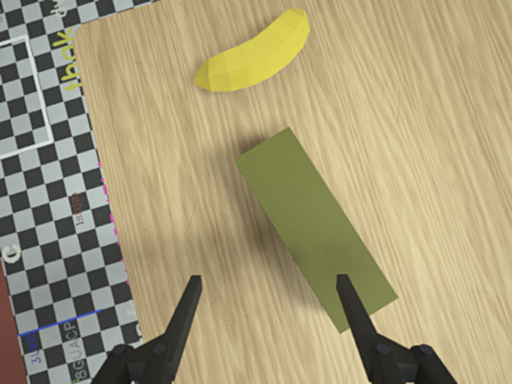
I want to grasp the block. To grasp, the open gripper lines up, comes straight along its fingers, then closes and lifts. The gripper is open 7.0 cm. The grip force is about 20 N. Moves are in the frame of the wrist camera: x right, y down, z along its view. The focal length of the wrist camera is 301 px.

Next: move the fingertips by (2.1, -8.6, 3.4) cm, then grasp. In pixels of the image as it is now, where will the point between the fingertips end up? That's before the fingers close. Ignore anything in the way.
(300, 130)

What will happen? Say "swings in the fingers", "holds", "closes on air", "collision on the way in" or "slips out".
closes on air

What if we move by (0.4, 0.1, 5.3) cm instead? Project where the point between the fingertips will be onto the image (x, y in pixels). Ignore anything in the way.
(271, 261)

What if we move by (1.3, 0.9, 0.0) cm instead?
(292, 299)

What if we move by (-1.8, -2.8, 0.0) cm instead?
(234, 228)

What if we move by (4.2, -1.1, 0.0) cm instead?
(349, 260)

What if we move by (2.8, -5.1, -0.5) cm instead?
(324, 184)

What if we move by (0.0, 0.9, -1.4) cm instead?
(269, 310)

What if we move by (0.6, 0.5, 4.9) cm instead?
(274, 267)

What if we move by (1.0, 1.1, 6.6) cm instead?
(278, 270)
